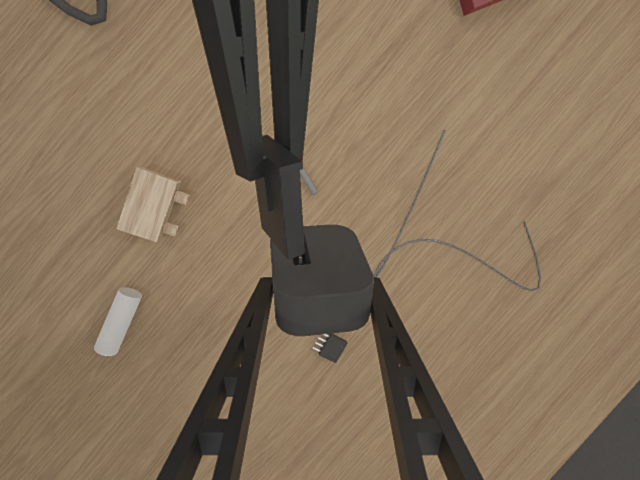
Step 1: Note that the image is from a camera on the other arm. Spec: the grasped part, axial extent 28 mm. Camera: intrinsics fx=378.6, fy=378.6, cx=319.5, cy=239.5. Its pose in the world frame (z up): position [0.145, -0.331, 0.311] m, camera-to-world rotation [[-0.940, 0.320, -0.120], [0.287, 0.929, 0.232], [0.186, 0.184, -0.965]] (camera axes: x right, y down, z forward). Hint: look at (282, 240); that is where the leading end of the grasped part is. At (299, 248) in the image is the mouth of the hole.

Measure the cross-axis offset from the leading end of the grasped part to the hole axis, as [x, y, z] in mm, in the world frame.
[-8.0, -3.5, -12.8]
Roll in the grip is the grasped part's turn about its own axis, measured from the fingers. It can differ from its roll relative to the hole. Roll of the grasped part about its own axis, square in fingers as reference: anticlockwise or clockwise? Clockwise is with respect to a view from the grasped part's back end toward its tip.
clockwise
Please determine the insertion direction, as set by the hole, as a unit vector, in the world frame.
[0.22, 0.90, -0.38]
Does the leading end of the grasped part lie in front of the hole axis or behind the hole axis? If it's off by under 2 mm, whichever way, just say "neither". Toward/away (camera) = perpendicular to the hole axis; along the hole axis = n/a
in front
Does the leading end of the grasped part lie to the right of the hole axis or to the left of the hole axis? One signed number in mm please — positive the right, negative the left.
-5.3
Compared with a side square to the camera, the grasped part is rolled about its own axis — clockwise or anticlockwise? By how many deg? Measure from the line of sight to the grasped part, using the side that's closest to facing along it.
anticlockwise, 23 deg
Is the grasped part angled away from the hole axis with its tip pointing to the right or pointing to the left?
right
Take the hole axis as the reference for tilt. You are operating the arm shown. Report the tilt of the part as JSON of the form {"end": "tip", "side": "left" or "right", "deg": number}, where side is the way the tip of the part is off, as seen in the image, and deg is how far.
{"end": "tip", "side": "right", "deg": 3}
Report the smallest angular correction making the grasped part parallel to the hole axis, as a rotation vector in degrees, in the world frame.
[3, -2, -3]
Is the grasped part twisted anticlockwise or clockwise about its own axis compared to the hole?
anticlockwise
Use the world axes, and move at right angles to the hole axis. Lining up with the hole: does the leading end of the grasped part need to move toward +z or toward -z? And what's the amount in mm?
-z, 12.8 mm
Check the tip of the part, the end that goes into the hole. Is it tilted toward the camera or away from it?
Away from it
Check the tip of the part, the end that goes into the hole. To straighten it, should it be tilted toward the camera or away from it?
Toward the camera
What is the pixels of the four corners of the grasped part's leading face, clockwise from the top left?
(261, 228), (277, 222), (305, 253), (288, 260)
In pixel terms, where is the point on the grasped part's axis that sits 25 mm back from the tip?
(274, 160)
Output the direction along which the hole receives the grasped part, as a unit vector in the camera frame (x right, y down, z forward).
[-0.02, 0.83, 0.55]
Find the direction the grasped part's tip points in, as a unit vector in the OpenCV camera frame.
[0.02, 0.79, 0.61]
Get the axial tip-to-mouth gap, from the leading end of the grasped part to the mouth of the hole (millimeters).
13.2 mm
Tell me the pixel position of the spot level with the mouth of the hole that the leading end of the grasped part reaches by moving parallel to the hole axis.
(284, 276)
